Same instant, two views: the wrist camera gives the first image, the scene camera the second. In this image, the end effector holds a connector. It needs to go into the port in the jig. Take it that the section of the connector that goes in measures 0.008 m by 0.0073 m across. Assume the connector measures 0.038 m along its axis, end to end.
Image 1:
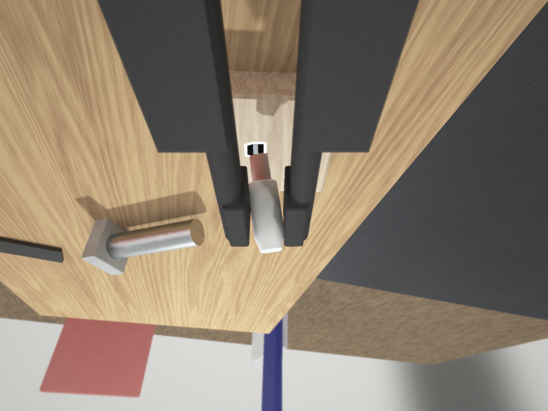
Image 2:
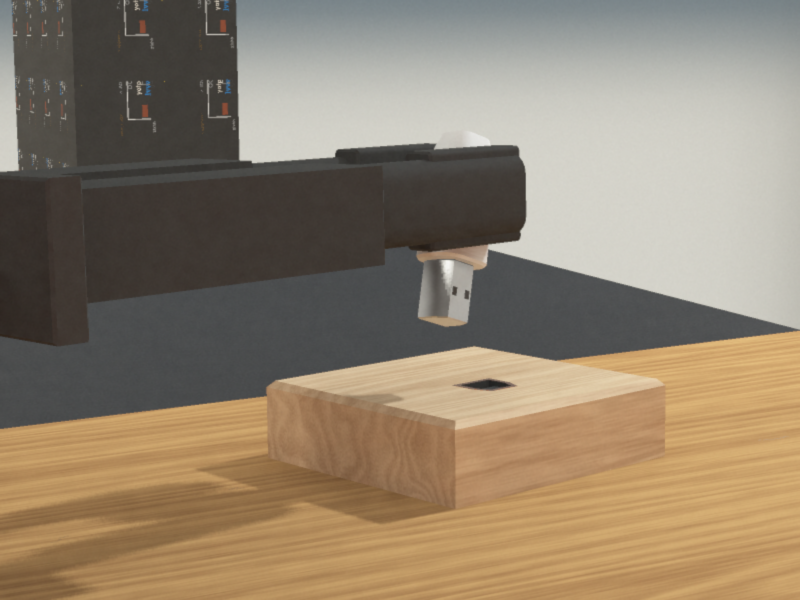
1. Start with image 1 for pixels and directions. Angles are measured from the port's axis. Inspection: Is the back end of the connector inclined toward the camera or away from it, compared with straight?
The back end is inclined 18° away from the camera.
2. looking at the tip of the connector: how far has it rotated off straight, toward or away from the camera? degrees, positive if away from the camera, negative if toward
-18°
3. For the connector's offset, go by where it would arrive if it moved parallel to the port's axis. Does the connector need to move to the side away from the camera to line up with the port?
Yes
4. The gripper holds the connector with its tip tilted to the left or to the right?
The tip is tilted to the left.
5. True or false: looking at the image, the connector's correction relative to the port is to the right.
False
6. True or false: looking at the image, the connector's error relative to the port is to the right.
True
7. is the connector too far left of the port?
no
